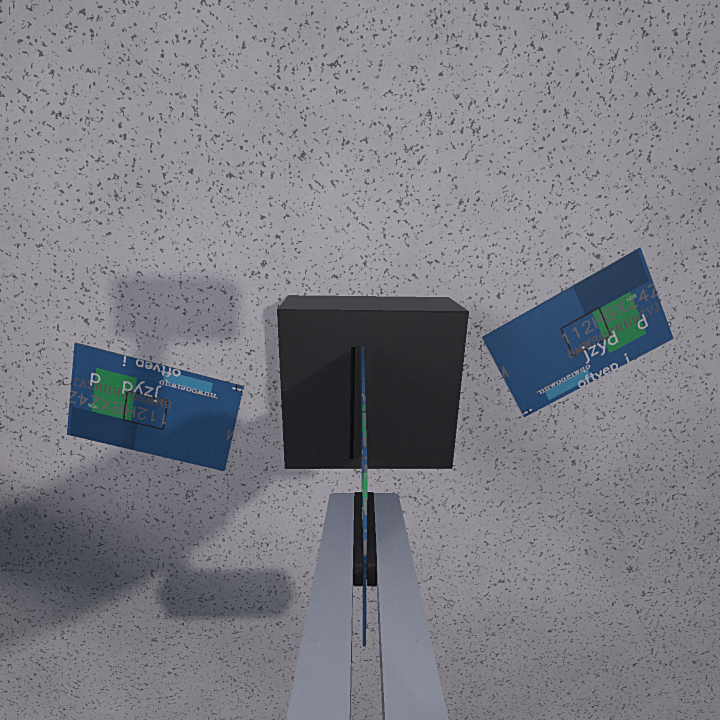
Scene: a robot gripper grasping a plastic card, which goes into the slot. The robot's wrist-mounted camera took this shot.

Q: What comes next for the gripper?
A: Shift the plastic card 4.6 mm to the left and 1.6 mm further from the camera. Then guide it straight in.

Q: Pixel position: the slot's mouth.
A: (352, 405)

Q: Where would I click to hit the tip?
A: (362, 404)

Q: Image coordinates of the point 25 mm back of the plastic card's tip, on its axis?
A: (363, 434)

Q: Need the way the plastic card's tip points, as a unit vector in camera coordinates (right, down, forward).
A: [0.00, -0.35, 0.94]

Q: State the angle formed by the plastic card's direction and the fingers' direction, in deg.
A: 0.0

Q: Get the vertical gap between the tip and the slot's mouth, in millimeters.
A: 3.3

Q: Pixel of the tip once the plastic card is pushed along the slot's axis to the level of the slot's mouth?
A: (362, 401)

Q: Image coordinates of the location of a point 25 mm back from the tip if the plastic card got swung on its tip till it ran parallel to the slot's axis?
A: (364, 432)
